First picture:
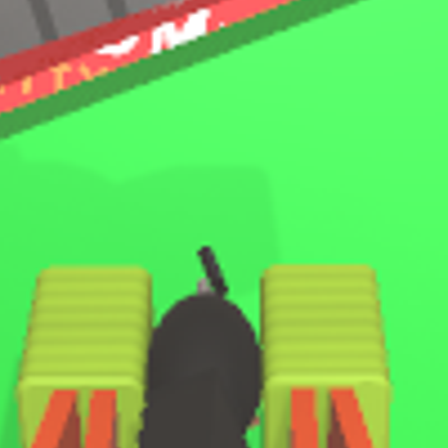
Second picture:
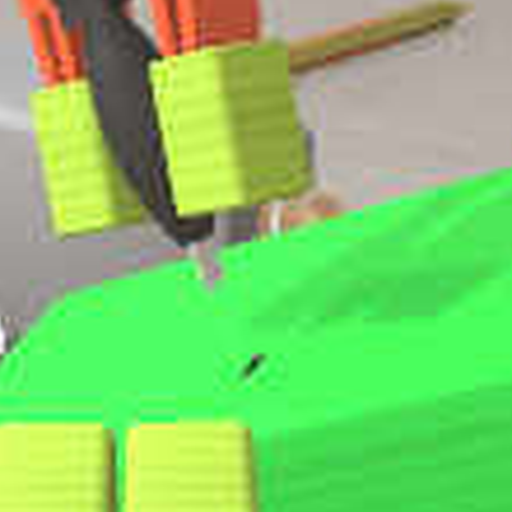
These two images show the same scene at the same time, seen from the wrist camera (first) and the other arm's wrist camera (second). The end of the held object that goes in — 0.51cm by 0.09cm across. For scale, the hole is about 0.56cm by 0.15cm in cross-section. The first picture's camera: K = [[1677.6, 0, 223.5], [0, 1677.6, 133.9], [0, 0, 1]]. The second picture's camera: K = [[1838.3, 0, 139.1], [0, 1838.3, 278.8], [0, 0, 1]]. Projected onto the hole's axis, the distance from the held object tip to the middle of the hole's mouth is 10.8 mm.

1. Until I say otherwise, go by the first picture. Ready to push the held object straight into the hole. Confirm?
Yes. It's lined up and straight, so slide it straight in.
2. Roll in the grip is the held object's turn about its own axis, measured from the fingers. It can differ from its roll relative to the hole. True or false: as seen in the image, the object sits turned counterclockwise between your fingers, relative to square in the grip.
True
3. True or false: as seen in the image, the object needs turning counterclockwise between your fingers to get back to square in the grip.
False
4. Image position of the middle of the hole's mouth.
(213, 271)
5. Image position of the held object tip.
(210, 300)
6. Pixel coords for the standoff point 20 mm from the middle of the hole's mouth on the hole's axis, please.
(208, 333)
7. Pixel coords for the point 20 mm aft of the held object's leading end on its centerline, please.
(205, 371)
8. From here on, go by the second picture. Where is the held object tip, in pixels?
(216, 282)
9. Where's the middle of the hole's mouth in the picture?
(253, 364)
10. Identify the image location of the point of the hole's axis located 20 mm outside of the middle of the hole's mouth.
(186, 209)
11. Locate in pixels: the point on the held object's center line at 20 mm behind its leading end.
(148, 123)
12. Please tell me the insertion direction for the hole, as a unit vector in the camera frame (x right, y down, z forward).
[0.39, 0.88, 0.26]
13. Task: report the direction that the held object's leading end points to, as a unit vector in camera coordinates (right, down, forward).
[0.39, 0.88, 0.26]
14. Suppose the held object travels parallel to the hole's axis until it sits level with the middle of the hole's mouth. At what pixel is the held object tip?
(252, 365)
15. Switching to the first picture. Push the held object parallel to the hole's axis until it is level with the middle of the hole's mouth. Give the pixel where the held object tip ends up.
(213, 269)
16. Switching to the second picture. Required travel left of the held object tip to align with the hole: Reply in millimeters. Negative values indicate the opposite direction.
-0.2
